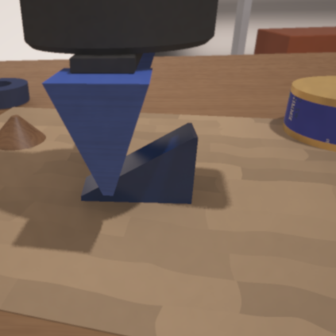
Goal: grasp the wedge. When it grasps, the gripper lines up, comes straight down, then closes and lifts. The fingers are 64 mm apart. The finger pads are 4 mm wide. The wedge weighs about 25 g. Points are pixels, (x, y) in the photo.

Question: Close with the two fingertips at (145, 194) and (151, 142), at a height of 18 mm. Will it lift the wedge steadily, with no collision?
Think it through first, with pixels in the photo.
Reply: Way in: clear.
The fingers overlap it by 9 mm from their tips.
Width at the pads: 22 mm
Once gripped, the pads press on it about 5° from head-on.
Weight: about 25 g
Center of mass: (151, 171), 1 mm horizontally from the middle of where it's gripped
The pads can hold that.
Answer: Yes.
